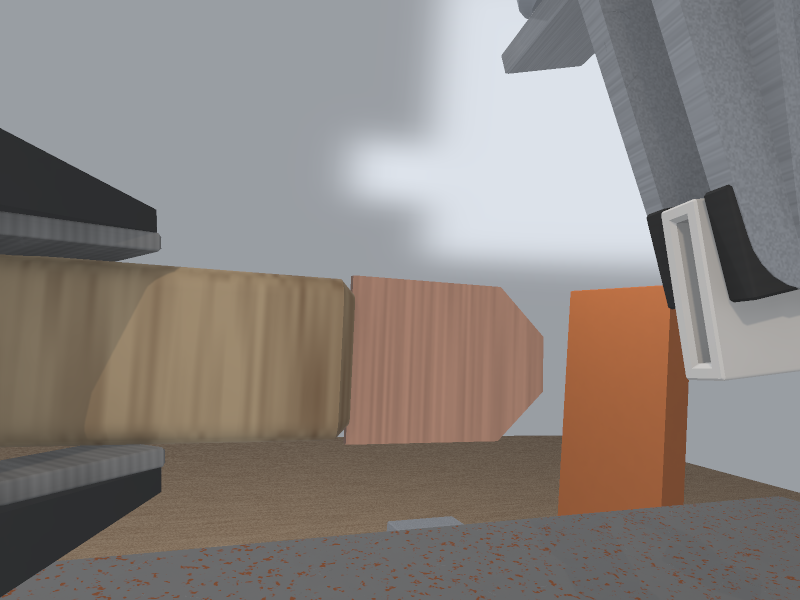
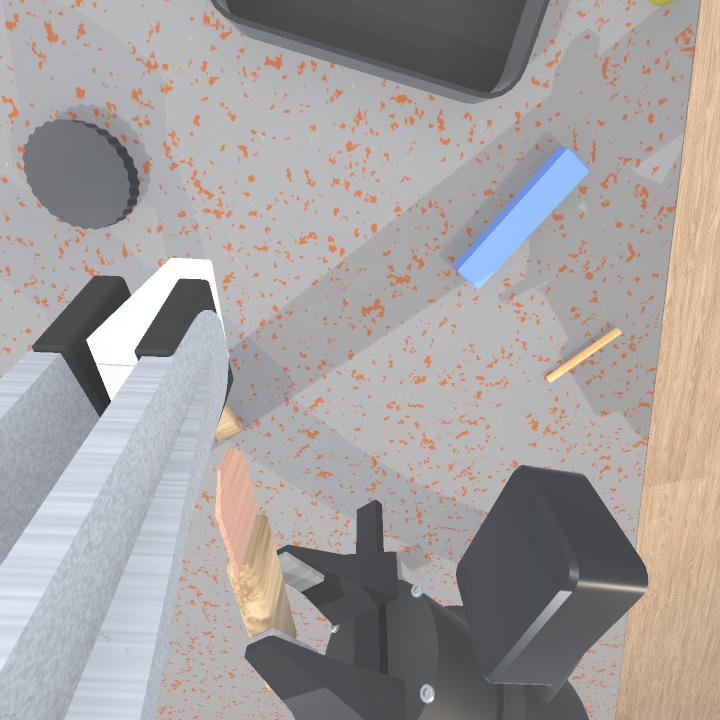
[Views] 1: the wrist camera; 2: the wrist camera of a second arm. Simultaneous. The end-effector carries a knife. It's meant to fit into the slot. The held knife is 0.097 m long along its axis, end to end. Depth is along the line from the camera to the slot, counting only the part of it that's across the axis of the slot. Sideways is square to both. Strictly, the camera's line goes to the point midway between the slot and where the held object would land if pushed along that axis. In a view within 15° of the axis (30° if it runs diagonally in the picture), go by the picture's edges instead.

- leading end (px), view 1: [541, 364]
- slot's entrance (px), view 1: [689, 291]
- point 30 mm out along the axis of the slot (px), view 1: [530, 304]
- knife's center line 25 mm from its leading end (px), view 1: [391, 359]
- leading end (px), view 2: [223, 458]
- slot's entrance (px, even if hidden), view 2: [187, 398]
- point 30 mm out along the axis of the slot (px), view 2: [211, 489]
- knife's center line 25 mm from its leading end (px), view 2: [243, 524]
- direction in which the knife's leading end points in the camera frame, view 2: [-0.07, -0.88, -0.47]
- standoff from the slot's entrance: 29.4 mm
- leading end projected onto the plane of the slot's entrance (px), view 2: [203, 370]
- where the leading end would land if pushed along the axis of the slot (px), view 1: [698, 347]
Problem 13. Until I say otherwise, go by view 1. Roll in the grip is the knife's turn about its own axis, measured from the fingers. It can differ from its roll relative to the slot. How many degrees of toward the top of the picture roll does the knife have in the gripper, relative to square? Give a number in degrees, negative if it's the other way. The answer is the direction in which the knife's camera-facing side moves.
-1
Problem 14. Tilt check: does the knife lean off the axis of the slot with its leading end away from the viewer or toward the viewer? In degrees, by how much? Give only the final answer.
away, 6°
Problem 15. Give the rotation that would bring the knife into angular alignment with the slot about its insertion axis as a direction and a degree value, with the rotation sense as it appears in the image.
anticlockwise 3 deg
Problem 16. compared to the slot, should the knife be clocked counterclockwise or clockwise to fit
counterclockwise
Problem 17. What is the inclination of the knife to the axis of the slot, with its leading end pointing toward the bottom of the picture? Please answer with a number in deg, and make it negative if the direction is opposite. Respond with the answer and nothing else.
7
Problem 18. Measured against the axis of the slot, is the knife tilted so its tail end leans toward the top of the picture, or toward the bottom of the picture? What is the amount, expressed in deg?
up, 7°
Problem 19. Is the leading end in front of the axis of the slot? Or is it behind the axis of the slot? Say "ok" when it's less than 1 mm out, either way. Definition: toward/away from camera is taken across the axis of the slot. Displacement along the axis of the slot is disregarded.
ok
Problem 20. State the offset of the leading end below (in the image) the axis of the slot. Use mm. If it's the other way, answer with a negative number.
9.6
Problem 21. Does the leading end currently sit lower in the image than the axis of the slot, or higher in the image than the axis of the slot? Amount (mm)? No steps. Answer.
lower, 9.6 mm
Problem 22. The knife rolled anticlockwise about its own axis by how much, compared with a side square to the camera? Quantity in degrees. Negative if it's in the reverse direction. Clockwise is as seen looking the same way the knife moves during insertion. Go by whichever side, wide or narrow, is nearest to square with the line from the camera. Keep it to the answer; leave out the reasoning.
-2
